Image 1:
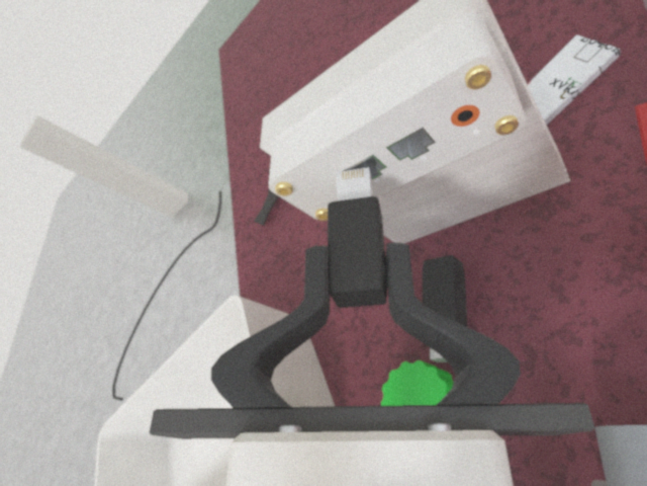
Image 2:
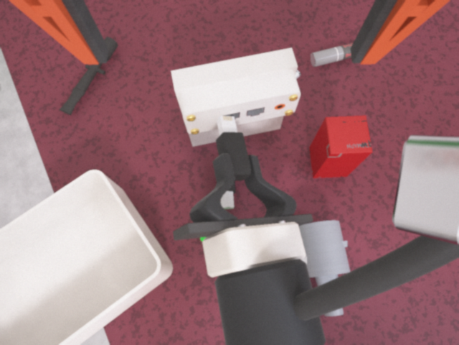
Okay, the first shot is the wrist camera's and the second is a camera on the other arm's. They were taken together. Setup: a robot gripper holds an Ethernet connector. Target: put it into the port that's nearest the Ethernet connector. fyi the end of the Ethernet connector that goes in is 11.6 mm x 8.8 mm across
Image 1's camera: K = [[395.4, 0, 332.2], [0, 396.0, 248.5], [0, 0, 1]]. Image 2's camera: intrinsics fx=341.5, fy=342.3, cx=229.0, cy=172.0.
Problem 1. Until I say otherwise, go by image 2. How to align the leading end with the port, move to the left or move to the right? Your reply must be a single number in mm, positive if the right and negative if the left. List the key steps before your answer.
Leading end at (225, 117), port at (231, 116)
Gap along the axis ≈ 0.2 mm
Pushed straight in, it lands at (225, 117)
Its miss has a component of 6.0 px to the left
Scale that way ≈ 1.34 px/mm
Offset = 6.0 / 1.34 = 4.5 mm
Final answer: +4.5

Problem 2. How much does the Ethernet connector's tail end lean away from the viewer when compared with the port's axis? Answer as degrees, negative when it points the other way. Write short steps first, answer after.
If it were straight, the Ethernet connector would be seen about 63° from end-on
It's seen about 64° from end-on
Its tail end leans 64 - 63 = 1° away from the viewer, so its leading end points toward the viewer
Final answer: +1

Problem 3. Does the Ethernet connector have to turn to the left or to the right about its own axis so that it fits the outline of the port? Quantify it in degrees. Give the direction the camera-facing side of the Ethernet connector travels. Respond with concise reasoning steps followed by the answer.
Across its leading end, its midline runs from (218, 117) to (231, 118)
Matched to the port, that would run from (217, 119) to (232, 116)
So it's rolled about 27° to the right
Final answer: 27° left
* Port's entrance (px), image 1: (364, 169)
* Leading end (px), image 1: (354, 175)
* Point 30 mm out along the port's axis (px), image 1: (369, 242)
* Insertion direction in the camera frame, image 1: [-0.01, -0.87, 0.48]
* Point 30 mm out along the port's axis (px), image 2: (239, 153)
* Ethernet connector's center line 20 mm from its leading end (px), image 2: (230, 142)
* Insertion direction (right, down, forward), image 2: [-0.21, -0.93, 0.30]
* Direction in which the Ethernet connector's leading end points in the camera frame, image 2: [-0.19, -0.93, 0.30]
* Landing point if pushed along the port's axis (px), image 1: (354, 174)
